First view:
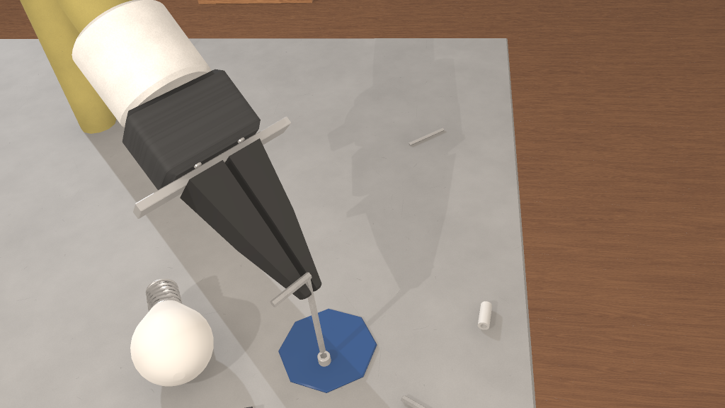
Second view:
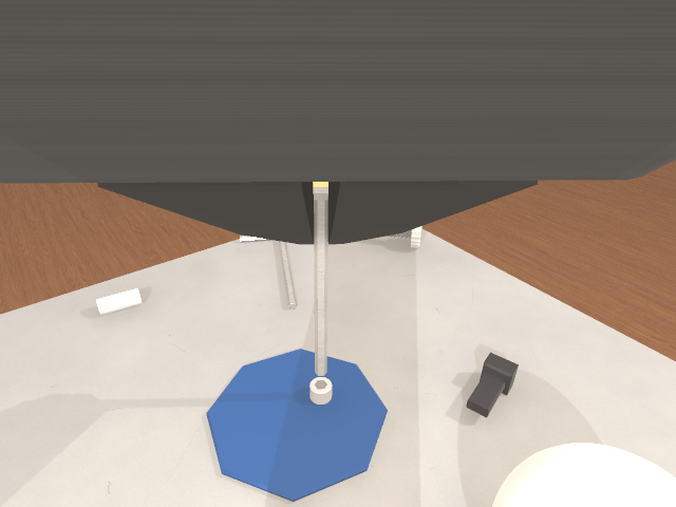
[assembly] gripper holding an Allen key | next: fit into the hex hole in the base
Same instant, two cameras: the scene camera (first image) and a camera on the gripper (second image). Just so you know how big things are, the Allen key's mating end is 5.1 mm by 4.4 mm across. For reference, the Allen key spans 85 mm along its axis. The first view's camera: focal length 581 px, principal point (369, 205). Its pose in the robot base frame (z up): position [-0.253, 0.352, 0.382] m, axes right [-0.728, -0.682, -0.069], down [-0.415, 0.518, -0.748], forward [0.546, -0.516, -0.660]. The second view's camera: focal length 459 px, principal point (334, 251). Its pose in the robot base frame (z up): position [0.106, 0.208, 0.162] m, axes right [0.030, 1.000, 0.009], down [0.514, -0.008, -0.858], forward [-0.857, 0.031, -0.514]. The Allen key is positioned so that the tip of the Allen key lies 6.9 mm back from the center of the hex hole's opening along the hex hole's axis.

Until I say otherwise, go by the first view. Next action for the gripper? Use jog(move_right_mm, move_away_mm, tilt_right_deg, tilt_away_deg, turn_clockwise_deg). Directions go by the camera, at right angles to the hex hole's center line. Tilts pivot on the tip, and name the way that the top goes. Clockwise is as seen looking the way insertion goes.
jog(0.0, 0.2, 0, 0, 0)
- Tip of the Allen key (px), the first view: (322, 350)
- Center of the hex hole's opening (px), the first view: (323, 355)
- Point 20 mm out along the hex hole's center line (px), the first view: (320, 339)
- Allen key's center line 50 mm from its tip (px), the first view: (313, 308)
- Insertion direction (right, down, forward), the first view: [0.07, 0.75, 0.66]
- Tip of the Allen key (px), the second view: (320, 372)
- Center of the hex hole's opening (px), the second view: (320, 384)
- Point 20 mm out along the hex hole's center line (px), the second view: (320, 350)
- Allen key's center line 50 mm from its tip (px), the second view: (321, 275)
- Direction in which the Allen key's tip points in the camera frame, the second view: [-0.02, 0.86, 0.51]
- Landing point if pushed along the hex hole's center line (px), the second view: (321, 384)
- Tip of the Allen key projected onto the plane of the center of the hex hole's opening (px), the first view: (323, 355)
